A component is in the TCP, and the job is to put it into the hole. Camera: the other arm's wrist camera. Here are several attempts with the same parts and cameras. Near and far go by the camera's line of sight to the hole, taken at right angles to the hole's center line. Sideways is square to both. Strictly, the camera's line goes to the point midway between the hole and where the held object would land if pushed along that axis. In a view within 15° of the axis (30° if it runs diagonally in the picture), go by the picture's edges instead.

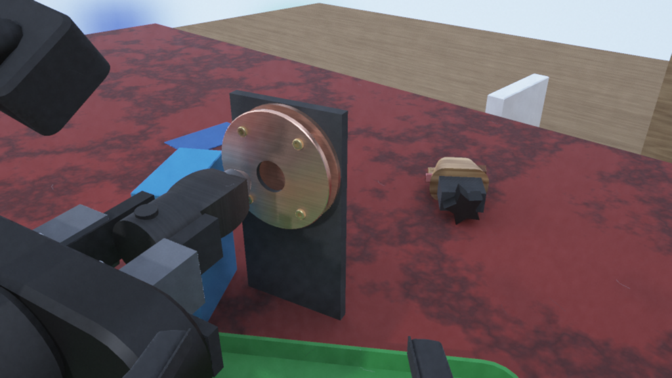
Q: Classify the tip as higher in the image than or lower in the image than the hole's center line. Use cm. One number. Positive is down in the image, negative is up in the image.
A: -0.68

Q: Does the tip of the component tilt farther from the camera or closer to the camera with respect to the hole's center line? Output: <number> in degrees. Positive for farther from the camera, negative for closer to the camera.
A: -2.0

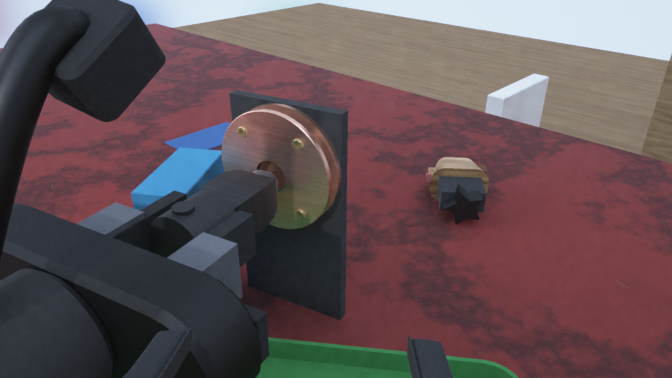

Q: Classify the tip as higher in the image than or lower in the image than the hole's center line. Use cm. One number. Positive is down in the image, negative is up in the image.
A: 0.16

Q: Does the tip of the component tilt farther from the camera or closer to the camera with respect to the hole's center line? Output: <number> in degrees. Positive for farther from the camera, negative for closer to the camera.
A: 0.0
